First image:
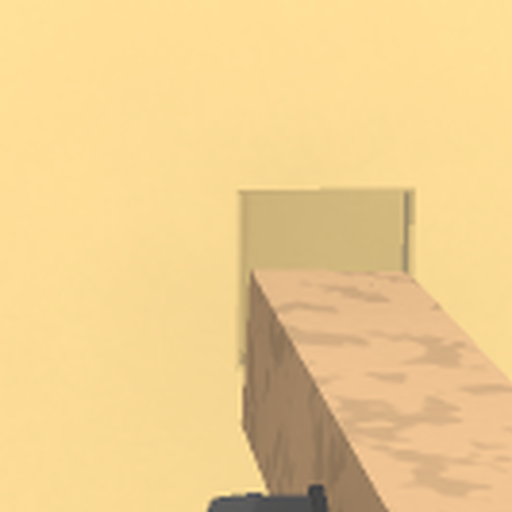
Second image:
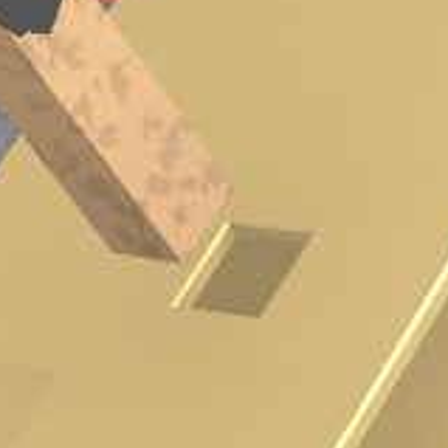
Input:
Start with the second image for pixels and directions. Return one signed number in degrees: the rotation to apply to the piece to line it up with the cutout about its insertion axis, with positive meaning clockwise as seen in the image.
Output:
-3
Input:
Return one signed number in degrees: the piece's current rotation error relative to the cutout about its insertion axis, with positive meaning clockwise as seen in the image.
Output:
3
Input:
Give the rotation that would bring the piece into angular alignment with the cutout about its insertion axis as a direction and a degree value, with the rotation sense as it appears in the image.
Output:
anticlockwise 3 deg
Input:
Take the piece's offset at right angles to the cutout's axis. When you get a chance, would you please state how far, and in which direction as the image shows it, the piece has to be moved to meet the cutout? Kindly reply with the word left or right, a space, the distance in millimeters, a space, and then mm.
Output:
right 3.1 mm
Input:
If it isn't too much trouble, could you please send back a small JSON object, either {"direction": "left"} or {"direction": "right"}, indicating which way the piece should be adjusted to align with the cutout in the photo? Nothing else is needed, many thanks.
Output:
{"direction": "right"}
